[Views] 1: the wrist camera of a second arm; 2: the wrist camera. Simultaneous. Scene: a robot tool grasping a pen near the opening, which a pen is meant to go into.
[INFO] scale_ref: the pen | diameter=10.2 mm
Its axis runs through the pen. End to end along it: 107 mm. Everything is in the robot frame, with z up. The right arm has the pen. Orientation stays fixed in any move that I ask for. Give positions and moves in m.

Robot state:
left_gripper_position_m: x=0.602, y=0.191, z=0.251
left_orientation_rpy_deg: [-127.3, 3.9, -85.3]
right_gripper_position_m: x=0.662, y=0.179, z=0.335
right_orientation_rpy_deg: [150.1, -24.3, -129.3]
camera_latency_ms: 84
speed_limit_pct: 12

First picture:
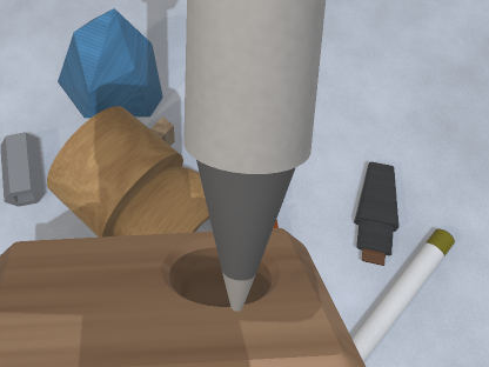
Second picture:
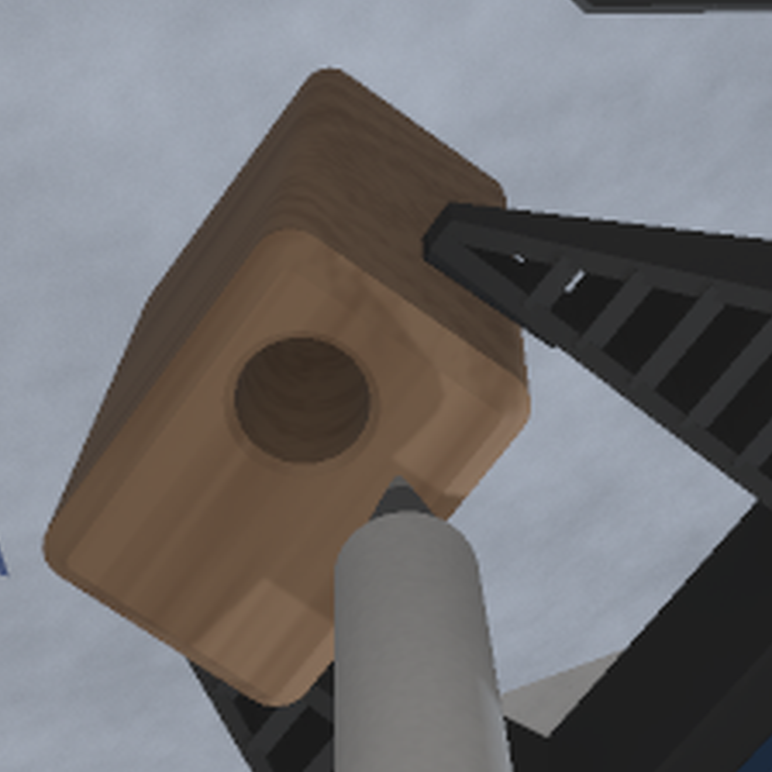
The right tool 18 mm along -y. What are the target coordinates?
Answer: x=0.662, y=0.161, z=0.335
